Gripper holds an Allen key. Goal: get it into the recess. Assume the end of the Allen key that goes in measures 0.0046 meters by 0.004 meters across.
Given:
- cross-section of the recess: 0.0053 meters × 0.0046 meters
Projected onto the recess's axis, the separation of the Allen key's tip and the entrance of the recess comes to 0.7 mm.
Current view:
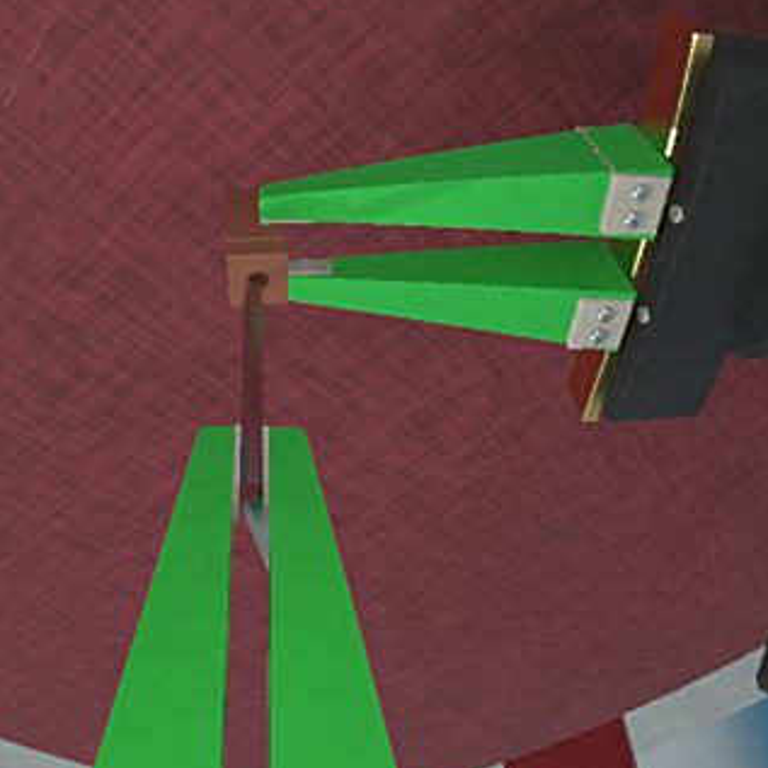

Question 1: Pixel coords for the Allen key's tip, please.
(253, 286)

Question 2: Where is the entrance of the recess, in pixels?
(258, 281)

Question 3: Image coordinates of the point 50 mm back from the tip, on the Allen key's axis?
(251, 438)

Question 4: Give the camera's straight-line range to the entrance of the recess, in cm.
18.7 cm

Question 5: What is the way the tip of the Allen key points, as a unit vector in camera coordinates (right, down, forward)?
[0.03, -0.66, 0.75]

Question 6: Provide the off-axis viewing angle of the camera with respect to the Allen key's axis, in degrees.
36 degrees

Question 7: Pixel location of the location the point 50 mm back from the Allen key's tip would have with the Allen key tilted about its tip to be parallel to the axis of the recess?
(264, 439)

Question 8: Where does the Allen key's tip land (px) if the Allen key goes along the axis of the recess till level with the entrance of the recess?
(253, 285)

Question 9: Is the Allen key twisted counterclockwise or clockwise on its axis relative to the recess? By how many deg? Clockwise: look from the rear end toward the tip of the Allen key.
Unclear from this view: probably between 7 degrees counterclockwise and 44 degrees counterclockwise. I'd look again from closer, or from another side.

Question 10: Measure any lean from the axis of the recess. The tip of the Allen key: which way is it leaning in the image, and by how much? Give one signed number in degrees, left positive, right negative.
-3°

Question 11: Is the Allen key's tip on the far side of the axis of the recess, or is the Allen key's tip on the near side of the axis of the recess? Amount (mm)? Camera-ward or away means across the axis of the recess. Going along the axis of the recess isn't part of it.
Far side, 1.1 mm

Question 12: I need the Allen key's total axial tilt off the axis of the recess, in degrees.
3 degrees
